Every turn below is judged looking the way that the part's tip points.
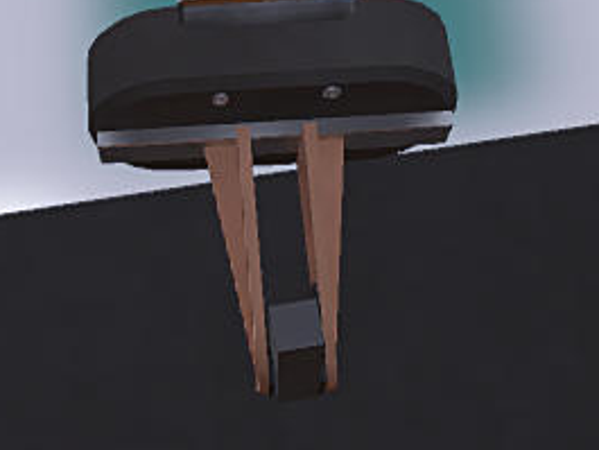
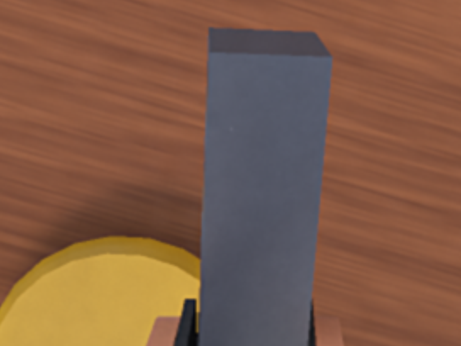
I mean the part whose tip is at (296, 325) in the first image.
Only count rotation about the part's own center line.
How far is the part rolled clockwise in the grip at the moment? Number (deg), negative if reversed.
6
